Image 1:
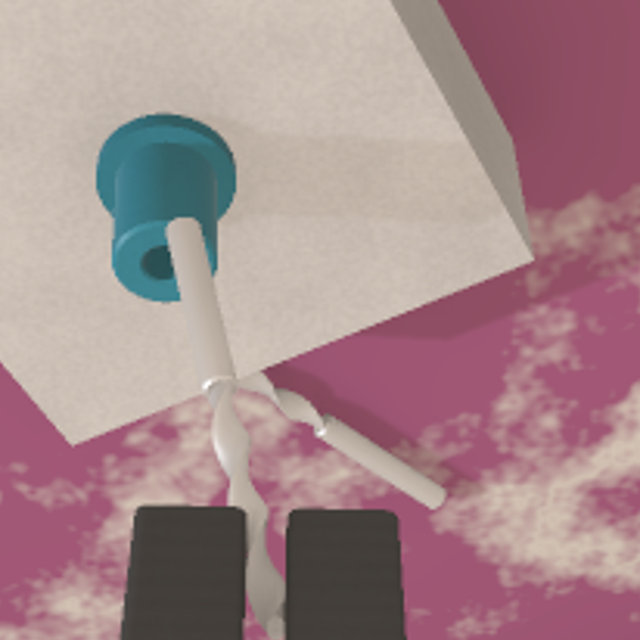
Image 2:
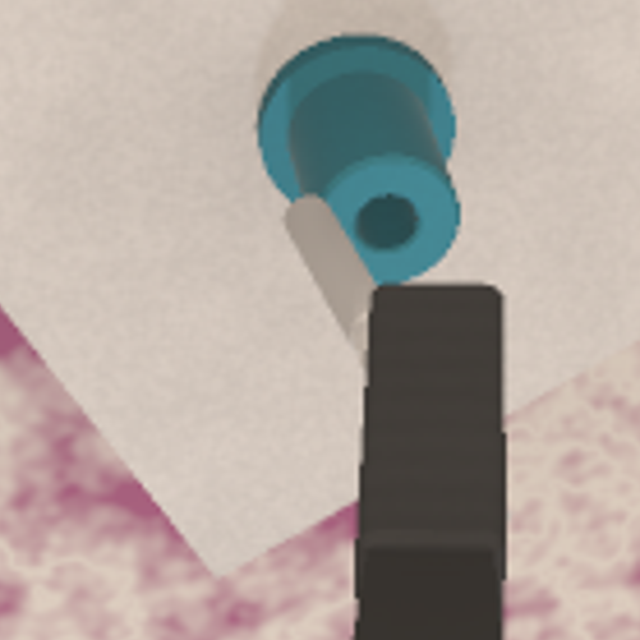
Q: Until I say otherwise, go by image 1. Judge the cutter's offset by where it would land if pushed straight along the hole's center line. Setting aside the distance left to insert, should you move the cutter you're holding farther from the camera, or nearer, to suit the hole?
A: Farther
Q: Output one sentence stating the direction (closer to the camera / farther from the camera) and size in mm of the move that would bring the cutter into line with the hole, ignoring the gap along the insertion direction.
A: Move it 6 mm farther from the camera.
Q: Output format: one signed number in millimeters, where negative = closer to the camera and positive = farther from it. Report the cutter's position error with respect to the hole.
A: -6
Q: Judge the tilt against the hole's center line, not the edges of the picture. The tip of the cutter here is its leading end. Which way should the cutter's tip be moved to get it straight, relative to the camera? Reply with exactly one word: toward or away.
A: away
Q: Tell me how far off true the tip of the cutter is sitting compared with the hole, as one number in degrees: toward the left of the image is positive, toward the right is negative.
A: 9.2°
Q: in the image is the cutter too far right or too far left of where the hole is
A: too far right
